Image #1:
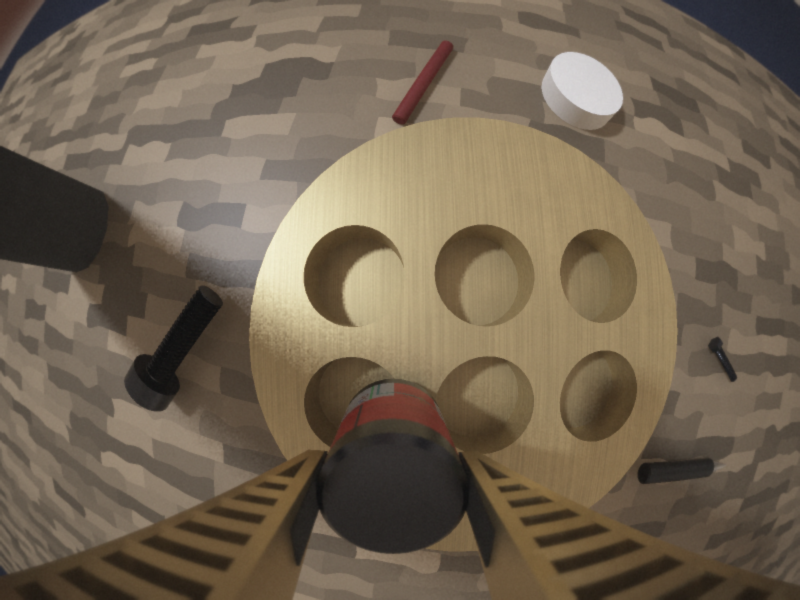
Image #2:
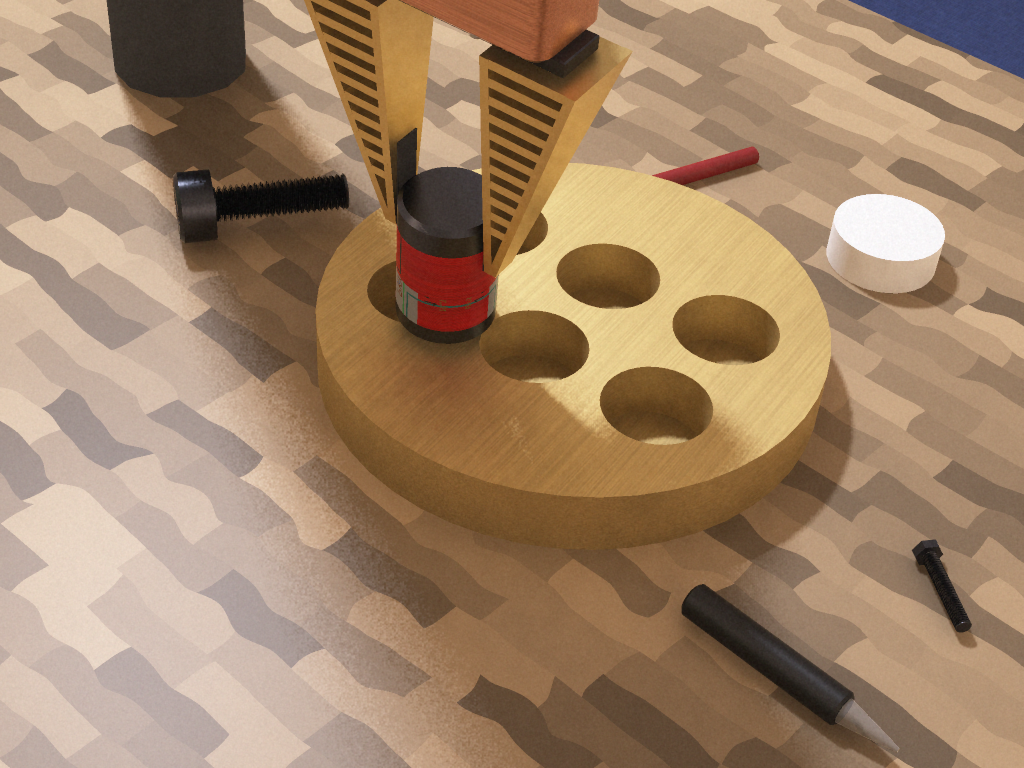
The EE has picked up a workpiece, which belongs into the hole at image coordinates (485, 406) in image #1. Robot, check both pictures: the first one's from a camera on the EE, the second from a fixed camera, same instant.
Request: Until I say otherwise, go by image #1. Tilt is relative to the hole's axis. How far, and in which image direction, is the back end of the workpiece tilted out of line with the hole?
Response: 1.9° to the right
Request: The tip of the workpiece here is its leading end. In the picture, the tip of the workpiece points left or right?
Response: left
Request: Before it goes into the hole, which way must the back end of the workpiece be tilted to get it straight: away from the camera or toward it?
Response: The back end must be tilted 4.8° toward the camera.
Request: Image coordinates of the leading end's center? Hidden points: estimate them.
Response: (393, 423)
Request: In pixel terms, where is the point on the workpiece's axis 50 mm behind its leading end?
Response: (392, 488)
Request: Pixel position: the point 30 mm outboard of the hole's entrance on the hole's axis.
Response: (504, 428)
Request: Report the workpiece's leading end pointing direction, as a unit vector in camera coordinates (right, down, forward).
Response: [-0.01, 0.01, 1.00]
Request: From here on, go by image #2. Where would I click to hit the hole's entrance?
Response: (534, 345)
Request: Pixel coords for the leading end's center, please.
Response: (445, 311)
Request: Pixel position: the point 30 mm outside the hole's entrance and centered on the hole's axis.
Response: (539, 284)
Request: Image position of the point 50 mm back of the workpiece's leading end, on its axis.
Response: (450, 214)
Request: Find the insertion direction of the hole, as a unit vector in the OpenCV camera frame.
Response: [-0.05, 0.74, 0.67]
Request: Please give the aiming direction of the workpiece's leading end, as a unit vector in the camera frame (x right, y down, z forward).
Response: [-0.06, 0.67, 0.74]
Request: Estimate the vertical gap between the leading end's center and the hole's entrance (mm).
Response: 1.7 mm
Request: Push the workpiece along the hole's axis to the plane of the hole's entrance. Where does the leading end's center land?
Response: (445, 314)
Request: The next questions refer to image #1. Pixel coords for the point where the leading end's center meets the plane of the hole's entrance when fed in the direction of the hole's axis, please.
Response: (393, 422)
